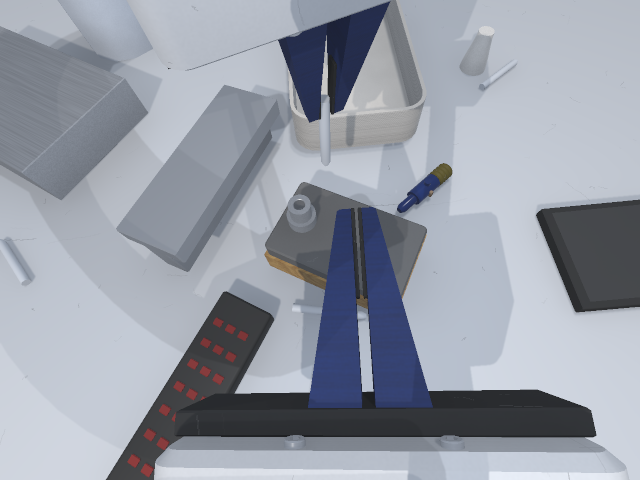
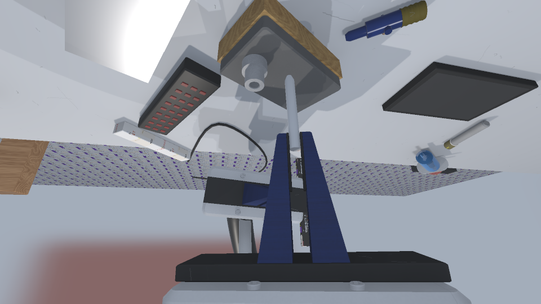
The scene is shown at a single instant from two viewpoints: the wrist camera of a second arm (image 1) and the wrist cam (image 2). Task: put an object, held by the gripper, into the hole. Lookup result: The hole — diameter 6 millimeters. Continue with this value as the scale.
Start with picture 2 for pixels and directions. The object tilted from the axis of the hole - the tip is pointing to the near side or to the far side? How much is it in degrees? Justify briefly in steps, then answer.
If it were straight, the object would be seen about 49° from end-on
It's seen about 49° from end-on
Its tail end leans 49 - 49 = 0°
=> 0°

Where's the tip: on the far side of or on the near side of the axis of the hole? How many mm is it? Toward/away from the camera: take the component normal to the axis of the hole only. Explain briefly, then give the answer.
Picture 2: tip at (289, 76), hole at (254, 85)
Picture 1: tip at (326, 164), hole at (299, 204)
Let g be the gap along the axis, d the offset away from picture 2's camera, and s the offset to the right in picture 2
s ≈ 20.1 mm
In picture 2 it looks -5.3 mm out along the axis: 0.77 g + 0.63 d - 0.06 s = -5.3
In picture 1 it looks 17.7 mm out along the axis: 0.52 g - 0.85 d + 0.09 s = 17.7
Solving: g = 6.7 mm, d = -14.6 mm
=> Near side, 14.6 mm

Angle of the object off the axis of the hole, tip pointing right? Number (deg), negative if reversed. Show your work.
Tip at (289, 76)
30 mm back along its center line: (293, 125)
If it were straight, that would be at (292, 125)
The difference has a component of 1.1 px right
At about 2.05 px/mm, that's 1.1 / 2.05 = 0.5 mm
Its tail end leans asin(0.5 / 30) = 1° that way, so its tip points left
=> -1
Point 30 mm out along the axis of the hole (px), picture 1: (291, 169)
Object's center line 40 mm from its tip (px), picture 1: (323, 104)
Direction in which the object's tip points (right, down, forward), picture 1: [0.04, 0.43, 0.90]
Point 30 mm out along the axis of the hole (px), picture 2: (253, 128)
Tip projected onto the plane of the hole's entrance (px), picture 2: (288, 66)
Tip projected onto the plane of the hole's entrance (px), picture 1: (326, 171)
